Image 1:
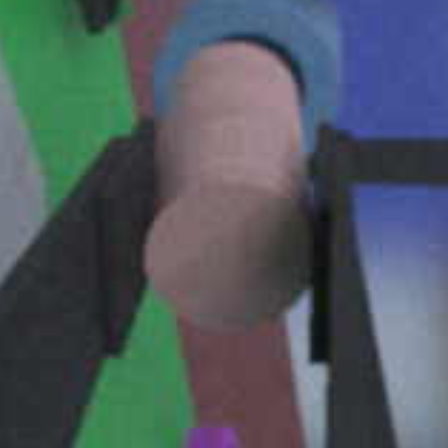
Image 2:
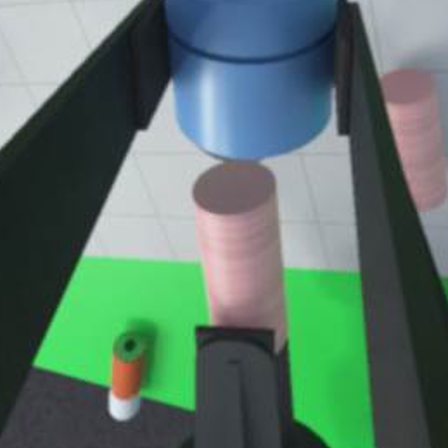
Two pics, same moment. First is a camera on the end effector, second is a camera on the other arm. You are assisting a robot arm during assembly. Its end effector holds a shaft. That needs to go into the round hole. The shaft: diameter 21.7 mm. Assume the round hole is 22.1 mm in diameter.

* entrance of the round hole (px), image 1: (247, 89)
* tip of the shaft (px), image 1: (234, 102)
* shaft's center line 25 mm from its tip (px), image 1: (233, 166)
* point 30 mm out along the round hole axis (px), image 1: (232, 142)
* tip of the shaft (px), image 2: (234, 186)
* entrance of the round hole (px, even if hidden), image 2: (254, 106)
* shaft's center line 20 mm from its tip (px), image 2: (241, 245)
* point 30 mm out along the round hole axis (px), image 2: (256, 198)
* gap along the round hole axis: 26.0 mm
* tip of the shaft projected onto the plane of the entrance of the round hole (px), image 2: (230, 105)
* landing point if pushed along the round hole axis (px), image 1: (247, 61)
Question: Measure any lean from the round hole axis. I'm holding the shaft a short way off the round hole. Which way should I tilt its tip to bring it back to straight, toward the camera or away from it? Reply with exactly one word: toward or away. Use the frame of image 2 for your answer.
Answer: toward
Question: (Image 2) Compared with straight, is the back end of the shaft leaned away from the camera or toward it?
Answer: Toward the camera
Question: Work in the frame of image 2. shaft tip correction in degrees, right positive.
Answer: 4
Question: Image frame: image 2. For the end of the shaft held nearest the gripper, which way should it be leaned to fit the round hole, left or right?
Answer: left
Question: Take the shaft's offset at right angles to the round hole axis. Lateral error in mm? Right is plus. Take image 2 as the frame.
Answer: -5.6 mm
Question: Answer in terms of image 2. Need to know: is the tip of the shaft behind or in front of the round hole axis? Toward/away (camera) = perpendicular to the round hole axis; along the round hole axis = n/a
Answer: behind
